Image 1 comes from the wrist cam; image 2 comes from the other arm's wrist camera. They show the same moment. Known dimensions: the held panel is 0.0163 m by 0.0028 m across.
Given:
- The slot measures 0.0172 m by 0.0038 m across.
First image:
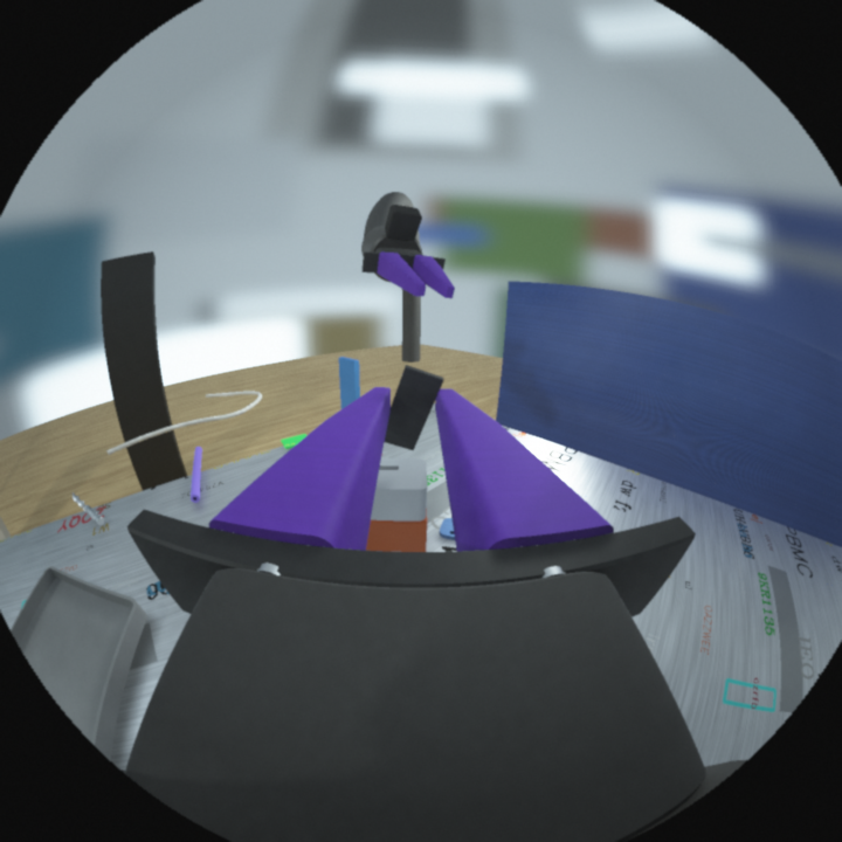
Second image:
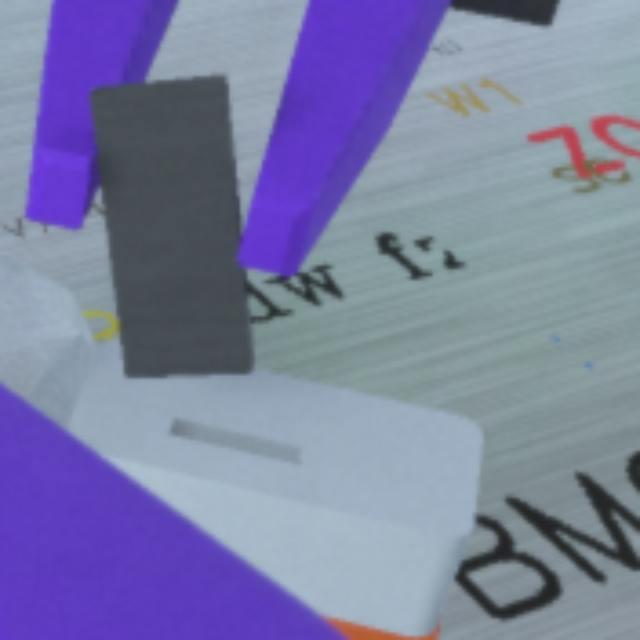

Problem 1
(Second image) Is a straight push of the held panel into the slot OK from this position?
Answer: No. Swing the held panel's tail end 18° to the right and 11° nearer to the camera, pivoting on its tip. Shift the held panel 7.8 mm to the right and 2.6 mm further from the camera. Then slide it straight in.
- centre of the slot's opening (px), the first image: x=380, y=467
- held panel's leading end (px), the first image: x=396, y=444
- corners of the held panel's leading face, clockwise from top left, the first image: x=380, y=437, x=413, y=447, x=413, y=451, x=379, y=441
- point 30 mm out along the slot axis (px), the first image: x=378, y=407
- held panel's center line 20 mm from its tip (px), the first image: x=410, y=408
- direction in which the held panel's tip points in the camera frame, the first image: [-0.35, 0.81, 0.48]
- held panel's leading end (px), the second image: x=189, y=372
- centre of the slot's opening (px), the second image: x=235, y=440
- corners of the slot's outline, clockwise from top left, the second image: x=174, y=417, x=302, y=447, x=299, y=464, x=169, y=434
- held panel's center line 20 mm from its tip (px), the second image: x=173, y=224
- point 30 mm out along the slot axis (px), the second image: x=283, y=250
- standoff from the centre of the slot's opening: 11.1 mm
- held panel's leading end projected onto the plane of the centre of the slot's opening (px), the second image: x=174, y=439
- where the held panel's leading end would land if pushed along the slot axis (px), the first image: x=396, y=465

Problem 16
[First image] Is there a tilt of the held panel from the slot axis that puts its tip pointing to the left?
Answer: yes
